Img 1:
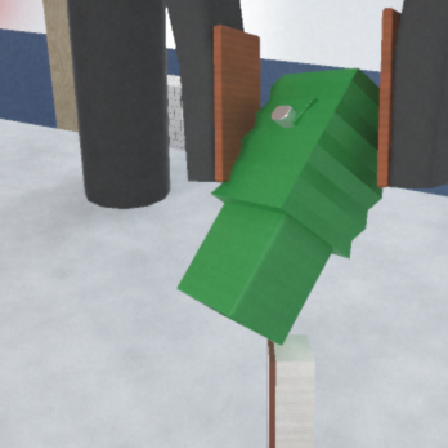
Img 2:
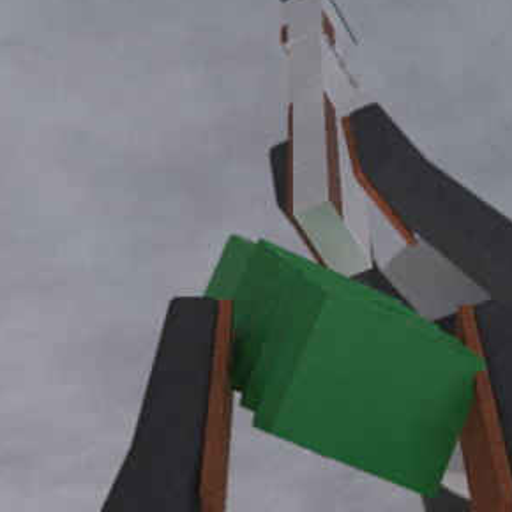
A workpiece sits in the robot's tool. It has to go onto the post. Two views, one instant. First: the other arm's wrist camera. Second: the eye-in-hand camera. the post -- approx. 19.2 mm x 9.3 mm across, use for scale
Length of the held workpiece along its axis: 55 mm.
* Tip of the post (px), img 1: (289, 347)
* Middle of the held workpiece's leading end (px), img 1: (226, 316)
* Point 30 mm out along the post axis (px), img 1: (290, 208)
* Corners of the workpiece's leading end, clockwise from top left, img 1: (174, 287), (230, 316), (284, 347), (223, 316)
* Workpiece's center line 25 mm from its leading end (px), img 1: (282, 215)
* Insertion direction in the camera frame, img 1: [0.01, 0.99, 0.16]
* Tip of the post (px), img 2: (330, 242)
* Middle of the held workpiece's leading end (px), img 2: (270, 293)
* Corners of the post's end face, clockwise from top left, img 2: (286, 216), (328, 199), (372, 267), (331, 283)
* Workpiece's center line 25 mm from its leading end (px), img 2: (311, 331)
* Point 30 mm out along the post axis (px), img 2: (336, 361)
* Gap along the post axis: 7.1 mm
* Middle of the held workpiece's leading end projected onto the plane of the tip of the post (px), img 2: (271, 268)
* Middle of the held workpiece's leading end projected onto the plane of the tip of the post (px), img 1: (226, 348)

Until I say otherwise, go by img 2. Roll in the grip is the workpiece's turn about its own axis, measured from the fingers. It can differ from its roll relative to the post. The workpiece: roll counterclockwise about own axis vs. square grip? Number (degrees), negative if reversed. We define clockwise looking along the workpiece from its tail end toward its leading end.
-25.0

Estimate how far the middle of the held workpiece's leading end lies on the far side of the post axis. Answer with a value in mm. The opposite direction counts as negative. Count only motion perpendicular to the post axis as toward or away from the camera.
6.8

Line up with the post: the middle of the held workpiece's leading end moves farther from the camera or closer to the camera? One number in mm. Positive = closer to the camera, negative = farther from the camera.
6.8

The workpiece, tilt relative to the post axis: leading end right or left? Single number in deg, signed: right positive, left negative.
-17.7

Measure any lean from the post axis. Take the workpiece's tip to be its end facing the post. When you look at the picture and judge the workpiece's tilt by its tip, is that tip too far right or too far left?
The tip is too far left.

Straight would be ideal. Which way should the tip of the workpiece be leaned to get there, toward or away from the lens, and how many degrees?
Toward the lens, 28.7°

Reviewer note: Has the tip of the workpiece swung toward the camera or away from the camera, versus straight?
The tip has swung 28.7° away from the camera.

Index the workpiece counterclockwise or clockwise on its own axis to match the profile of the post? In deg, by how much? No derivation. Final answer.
32.1 degrees clockwise

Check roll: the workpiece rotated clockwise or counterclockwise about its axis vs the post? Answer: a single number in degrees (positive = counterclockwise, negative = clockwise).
32.1
